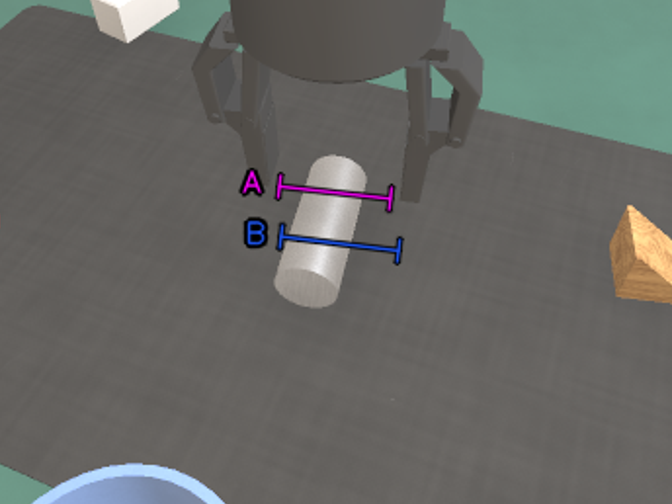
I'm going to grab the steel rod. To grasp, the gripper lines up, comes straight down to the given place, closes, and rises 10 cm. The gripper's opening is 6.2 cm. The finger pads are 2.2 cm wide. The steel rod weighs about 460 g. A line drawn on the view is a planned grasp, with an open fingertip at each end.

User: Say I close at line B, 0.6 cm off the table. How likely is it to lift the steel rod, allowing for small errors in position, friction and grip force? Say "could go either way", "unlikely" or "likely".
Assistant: likely
